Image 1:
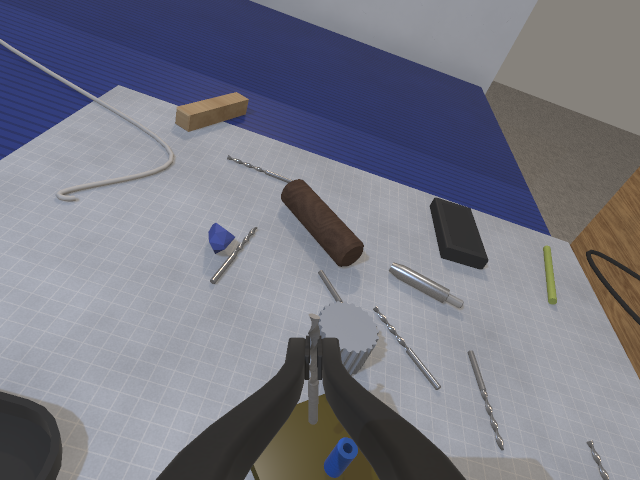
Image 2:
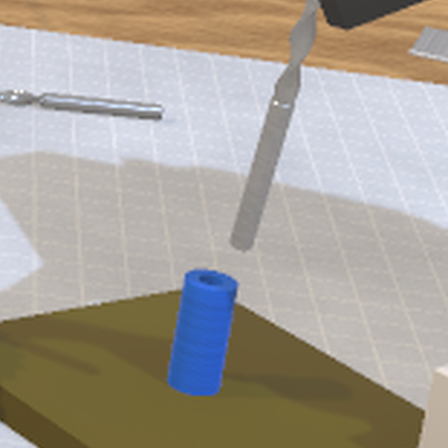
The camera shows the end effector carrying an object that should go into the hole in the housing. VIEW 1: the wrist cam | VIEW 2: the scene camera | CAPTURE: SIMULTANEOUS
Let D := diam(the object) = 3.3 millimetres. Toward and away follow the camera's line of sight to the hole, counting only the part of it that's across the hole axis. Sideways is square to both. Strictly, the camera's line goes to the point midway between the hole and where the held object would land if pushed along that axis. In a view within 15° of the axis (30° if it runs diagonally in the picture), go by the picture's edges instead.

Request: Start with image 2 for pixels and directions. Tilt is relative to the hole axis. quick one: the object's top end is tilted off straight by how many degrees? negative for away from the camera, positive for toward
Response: +16°

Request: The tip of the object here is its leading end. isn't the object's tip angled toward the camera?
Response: no

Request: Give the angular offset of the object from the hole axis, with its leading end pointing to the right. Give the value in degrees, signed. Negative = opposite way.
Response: -5

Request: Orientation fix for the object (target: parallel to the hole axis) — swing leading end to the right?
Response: yes

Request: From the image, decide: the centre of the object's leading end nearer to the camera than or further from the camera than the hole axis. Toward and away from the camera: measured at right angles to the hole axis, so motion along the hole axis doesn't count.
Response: nearer

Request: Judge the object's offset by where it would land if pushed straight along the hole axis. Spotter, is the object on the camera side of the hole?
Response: Yes
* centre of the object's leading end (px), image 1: (313, 420)
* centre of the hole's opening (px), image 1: (347, 448)
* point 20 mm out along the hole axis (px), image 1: (367, 422)
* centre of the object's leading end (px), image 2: (240, 245)
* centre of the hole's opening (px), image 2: (211, 280)
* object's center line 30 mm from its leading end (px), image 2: (293, 67)
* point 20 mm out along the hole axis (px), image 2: (233, 152)
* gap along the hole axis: 12.5 mm
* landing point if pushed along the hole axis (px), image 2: (225, 327)
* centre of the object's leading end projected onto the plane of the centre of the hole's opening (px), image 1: (303, 437)

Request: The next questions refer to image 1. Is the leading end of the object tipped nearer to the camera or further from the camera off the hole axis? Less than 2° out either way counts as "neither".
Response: further
